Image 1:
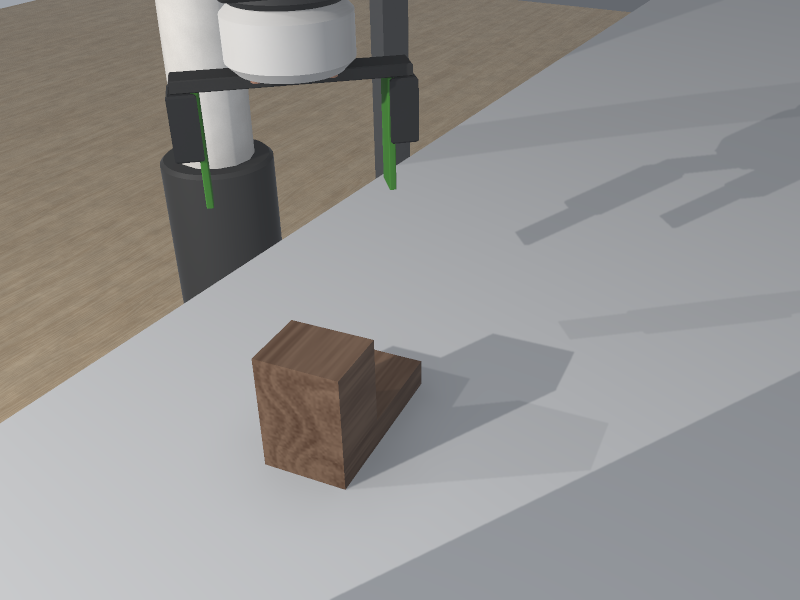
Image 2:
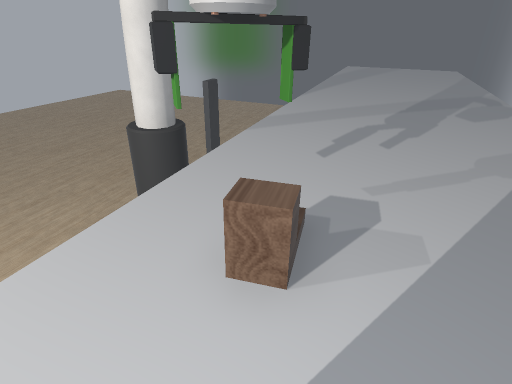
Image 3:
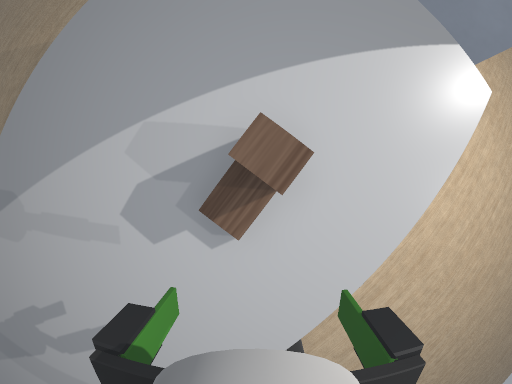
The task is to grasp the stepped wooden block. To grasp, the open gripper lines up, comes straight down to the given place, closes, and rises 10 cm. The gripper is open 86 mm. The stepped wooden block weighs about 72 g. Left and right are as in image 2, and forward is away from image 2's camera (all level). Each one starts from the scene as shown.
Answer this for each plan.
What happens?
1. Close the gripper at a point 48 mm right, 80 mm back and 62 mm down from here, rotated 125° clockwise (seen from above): It's held firmly, and lifts cleanly.
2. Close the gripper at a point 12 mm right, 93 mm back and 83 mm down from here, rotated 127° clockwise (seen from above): It's held firmly, and lifts cleanly.
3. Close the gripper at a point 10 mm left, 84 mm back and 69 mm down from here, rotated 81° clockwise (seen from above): It slips out as the fingers close.
